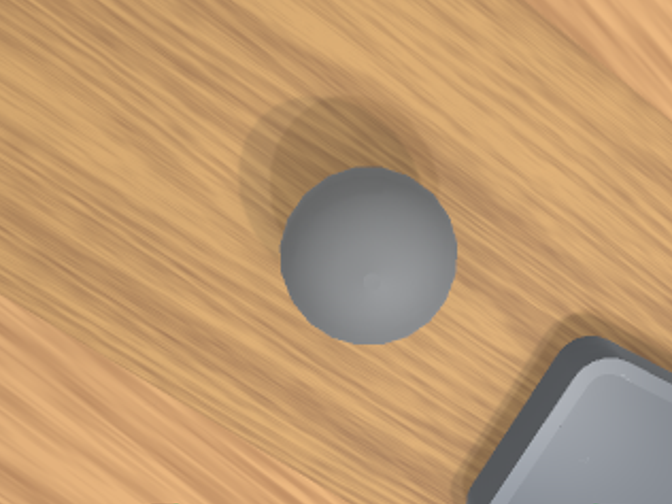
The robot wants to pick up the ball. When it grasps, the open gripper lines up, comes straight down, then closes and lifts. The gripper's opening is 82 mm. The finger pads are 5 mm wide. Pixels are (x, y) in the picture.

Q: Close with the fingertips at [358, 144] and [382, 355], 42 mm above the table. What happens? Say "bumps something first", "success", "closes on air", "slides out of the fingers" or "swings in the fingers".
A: success
